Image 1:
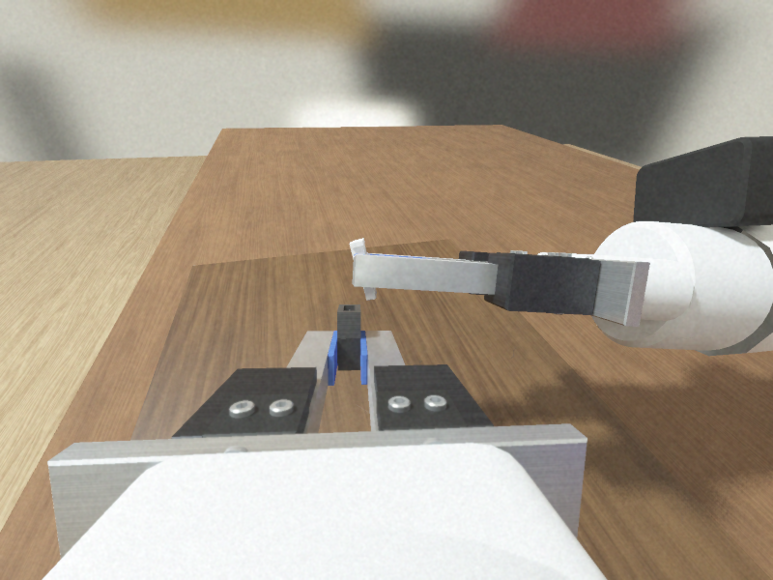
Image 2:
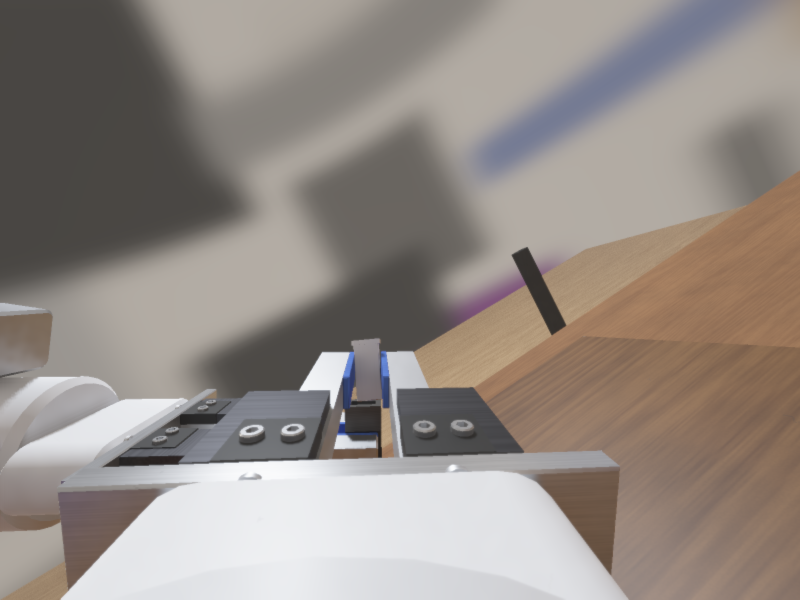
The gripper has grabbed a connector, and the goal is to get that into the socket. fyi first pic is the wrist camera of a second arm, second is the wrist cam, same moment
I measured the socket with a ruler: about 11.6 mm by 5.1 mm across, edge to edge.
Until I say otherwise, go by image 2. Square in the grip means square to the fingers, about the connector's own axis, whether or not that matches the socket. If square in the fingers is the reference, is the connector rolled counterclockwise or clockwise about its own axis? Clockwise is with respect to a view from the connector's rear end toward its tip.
clockwise
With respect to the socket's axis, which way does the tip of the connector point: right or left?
right
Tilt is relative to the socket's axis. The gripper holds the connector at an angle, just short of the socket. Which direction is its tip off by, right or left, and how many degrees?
Right, 3 degrees
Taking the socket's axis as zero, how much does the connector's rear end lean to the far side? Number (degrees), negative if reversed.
15
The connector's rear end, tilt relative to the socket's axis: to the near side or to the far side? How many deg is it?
far side, 15°
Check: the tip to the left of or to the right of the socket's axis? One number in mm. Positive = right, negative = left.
3
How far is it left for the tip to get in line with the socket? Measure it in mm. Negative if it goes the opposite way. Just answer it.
3
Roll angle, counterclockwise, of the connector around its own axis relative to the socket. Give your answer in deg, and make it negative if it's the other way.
-5
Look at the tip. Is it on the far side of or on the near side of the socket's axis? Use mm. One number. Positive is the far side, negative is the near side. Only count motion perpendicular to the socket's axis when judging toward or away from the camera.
-10
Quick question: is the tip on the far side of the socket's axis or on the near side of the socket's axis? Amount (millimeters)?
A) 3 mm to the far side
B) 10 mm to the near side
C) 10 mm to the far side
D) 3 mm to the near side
B
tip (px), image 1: (371, 296)
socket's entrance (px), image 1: (349, 308)
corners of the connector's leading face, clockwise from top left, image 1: (367, 294), (376, 292), (376, 298), (366, 300)
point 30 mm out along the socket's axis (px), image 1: (349, 240)
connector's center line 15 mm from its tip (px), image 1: (363, 265)
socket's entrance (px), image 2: (363, 402)
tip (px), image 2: (370, 400)
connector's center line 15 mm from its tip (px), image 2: (367, 365)
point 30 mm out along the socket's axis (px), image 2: (362, 338)
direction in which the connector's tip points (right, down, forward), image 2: [0.09, 0.98, -0.20]
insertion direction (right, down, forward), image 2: [0.01, 1.00, 0.05]
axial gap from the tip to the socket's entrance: 5 mm
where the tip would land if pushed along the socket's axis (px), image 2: (370, 410)
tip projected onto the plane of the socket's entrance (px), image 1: (371, 306)
